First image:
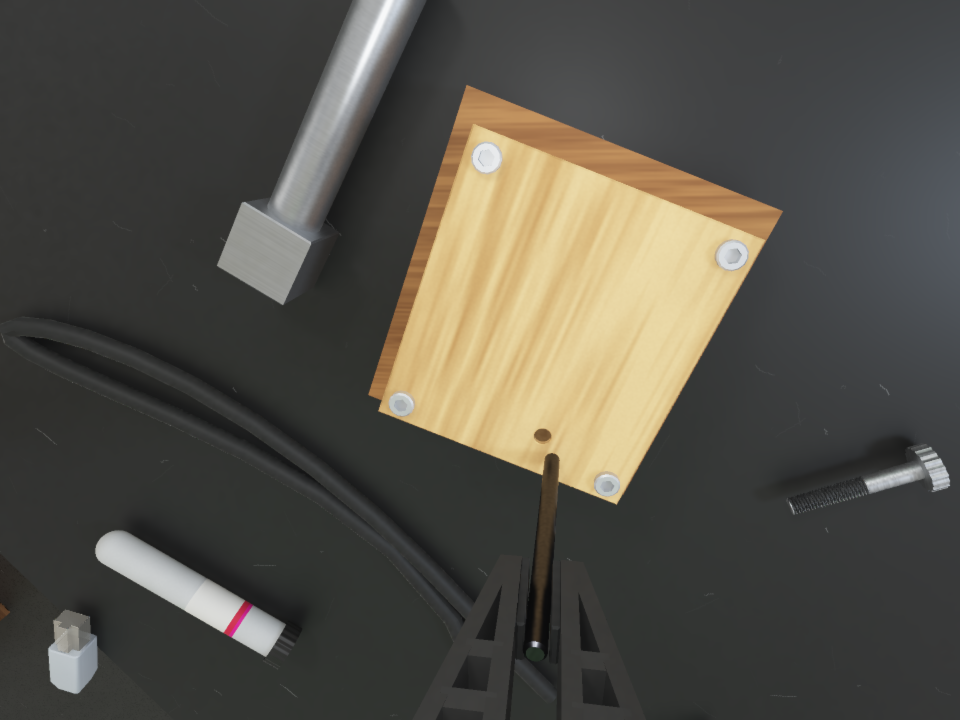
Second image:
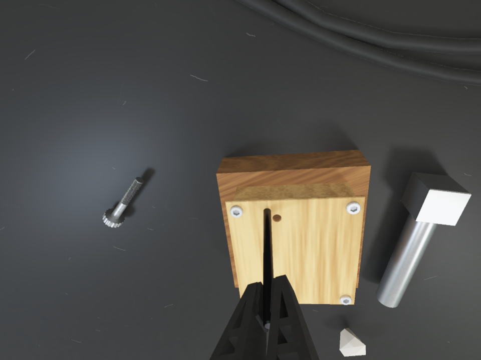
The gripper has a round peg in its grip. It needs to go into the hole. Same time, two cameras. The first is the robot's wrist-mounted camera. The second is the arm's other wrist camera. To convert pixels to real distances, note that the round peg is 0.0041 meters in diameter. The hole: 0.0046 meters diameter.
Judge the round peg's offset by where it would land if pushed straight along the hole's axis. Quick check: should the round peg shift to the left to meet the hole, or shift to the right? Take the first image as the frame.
It should shift to the left.

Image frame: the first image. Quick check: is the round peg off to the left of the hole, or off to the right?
It's off to the right.

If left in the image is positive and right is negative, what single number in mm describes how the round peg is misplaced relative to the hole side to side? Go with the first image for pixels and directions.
-2.8 mm

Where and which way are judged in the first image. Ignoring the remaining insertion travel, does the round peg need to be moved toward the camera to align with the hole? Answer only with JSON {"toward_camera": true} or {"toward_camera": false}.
{"toward_camera": true}

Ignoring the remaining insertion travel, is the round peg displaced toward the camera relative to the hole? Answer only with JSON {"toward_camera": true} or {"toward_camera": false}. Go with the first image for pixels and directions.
{"toward_camera": false}

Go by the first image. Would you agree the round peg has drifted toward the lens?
No

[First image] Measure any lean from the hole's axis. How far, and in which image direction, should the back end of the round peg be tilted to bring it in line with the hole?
1.5° to the right

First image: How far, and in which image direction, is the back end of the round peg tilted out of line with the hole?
1.5° to the left

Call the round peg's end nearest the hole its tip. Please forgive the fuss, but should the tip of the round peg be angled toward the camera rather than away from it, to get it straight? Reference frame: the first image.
Yes

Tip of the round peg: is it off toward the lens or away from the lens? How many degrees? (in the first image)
Away from the lens, 1.9°
